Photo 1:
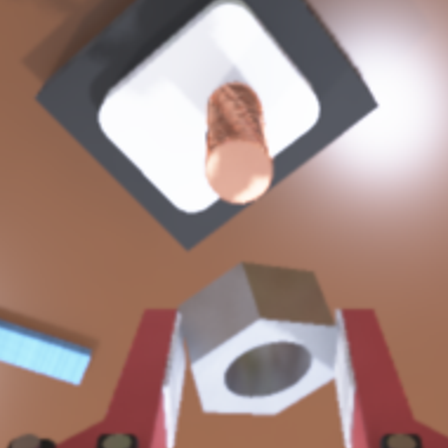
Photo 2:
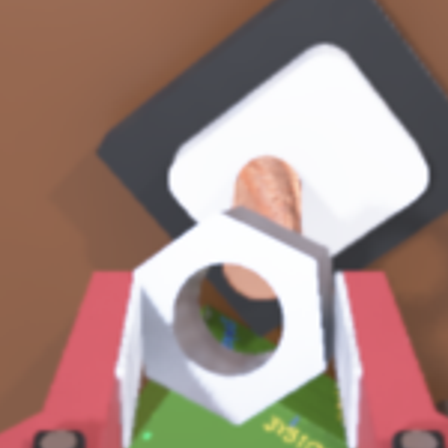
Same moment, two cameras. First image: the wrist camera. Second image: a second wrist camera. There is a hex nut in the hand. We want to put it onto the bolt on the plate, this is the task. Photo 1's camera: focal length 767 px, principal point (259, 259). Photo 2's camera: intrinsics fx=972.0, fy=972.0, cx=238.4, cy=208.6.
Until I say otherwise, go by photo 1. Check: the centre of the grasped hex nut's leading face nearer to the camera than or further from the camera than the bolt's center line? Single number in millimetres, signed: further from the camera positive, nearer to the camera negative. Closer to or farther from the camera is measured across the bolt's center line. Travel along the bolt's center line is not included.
15.2
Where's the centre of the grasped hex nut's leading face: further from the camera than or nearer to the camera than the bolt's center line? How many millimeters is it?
further, 15.2 mm
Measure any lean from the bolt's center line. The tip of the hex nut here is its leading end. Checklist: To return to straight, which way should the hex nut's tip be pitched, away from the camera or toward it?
The tip should be pitched 17° away from the camera.
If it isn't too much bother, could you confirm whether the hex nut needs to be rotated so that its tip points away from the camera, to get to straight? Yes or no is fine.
Yes
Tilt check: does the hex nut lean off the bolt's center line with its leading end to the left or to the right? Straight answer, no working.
left
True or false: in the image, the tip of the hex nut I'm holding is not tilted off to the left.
False
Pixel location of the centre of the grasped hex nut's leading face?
(250, 313)
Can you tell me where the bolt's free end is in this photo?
(238, 172)
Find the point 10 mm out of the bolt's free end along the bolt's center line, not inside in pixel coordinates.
(239, 187)
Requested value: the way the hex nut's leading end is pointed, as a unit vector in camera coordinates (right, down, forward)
[-0.25, -0.70, 0.67]
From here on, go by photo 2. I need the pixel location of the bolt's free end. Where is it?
(262, 264)
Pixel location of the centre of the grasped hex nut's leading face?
(250, 301)
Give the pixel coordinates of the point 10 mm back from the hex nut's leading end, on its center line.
(237, 311)
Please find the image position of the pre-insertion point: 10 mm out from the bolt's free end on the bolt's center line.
(261, 283)
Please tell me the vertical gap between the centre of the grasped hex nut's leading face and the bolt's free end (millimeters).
48.5 mm
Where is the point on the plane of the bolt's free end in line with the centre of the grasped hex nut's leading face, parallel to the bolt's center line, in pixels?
(258, 206)
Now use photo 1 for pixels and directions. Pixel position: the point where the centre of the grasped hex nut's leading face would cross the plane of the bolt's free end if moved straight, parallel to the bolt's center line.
(243, 220)
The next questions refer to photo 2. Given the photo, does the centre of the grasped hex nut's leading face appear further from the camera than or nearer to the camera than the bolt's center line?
nearer
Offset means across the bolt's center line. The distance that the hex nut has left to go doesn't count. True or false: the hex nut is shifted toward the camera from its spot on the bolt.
True
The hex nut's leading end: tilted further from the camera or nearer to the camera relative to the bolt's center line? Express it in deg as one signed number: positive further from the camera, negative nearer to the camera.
16
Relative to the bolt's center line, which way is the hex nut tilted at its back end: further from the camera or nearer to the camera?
nearer
